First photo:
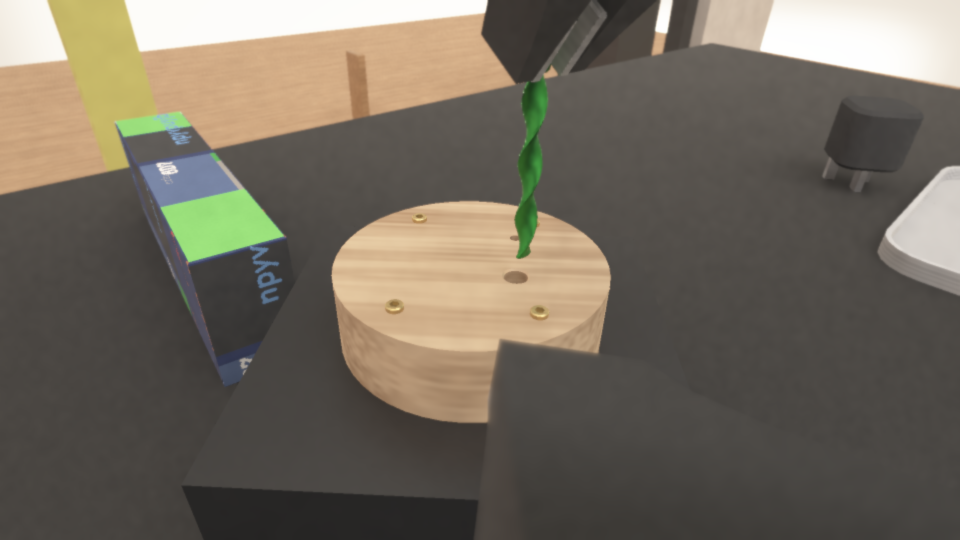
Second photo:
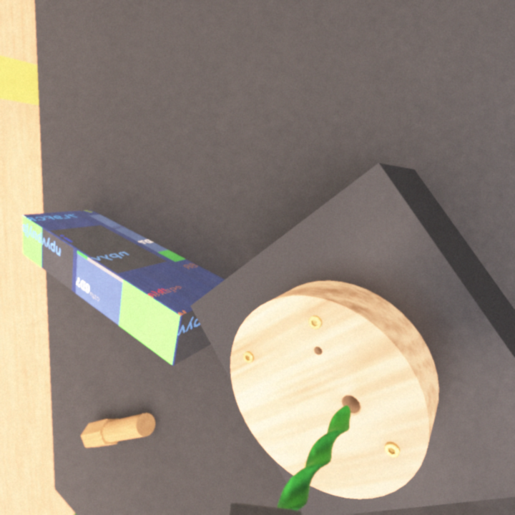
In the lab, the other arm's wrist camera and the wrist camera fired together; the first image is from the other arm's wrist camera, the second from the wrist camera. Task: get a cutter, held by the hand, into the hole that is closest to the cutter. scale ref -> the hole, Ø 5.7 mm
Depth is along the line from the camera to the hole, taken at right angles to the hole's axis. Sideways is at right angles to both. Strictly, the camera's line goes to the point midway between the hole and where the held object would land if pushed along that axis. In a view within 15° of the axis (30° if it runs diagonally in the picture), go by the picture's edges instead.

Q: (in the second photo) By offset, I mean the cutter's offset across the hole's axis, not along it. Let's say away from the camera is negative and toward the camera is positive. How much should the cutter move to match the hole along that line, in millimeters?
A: -1.4 mm
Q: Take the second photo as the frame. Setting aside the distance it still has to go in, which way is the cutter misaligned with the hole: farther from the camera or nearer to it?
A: Nearer
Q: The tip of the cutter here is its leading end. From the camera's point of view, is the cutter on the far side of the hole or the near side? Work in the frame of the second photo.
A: The near side
